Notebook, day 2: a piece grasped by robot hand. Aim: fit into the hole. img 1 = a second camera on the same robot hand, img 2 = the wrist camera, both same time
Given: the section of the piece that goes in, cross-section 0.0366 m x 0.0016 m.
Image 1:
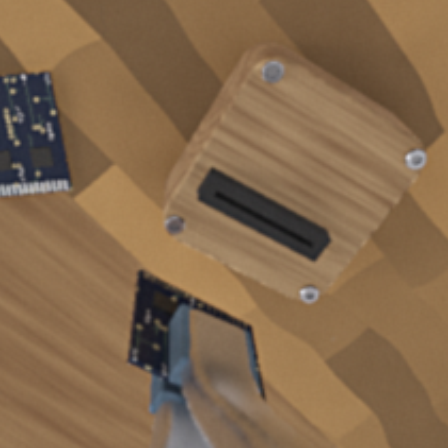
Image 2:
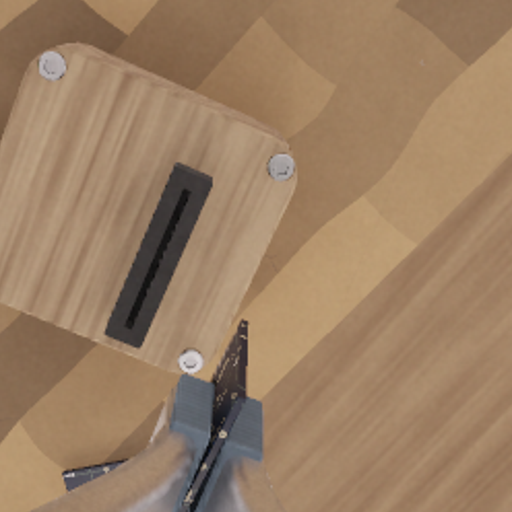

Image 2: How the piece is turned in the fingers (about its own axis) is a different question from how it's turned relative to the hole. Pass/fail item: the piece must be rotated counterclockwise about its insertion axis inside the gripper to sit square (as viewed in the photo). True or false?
True
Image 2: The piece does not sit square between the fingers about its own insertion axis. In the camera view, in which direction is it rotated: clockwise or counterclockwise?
Clockwise
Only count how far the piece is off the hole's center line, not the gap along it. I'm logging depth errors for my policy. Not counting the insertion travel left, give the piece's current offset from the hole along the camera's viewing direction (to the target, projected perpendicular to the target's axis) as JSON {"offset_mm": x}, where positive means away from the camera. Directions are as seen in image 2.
{"offset_mm": 19.8}
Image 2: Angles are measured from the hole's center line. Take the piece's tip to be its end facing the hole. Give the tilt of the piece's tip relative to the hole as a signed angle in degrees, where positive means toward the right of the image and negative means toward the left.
+2°
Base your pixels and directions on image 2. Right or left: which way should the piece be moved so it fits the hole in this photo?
left
